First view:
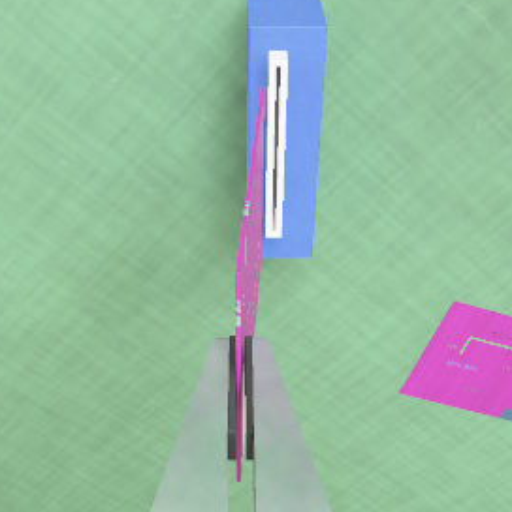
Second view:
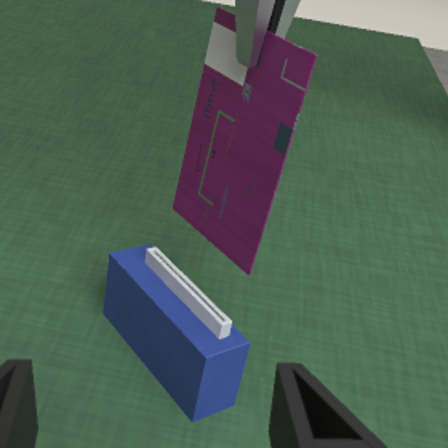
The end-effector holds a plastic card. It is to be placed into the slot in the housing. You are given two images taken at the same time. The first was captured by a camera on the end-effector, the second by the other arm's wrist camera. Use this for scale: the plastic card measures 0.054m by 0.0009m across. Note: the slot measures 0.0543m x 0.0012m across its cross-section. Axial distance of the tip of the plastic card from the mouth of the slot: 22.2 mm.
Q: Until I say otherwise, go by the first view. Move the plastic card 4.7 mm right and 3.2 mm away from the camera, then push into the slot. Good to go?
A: No. Swing the plastic card's rear end 4 deg right, pivoting on its leading end. Then make that move, and push it straight in.
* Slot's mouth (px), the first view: (275, 155)
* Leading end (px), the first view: (261, 181)
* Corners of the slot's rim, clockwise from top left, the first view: (276, 70), (280, 70), (275, 229), (271, 229)
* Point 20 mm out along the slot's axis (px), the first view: (278, 186)
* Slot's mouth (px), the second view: (186, 282)
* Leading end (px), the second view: (208, 240)
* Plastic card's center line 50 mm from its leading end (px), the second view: (238, 126)
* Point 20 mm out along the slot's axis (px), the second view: (194, 243)
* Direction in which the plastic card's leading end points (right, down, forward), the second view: [-0.19, 0.84, 0.51]
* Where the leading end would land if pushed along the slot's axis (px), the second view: (200, 283)
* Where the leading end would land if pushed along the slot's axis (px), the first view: (259, 147)
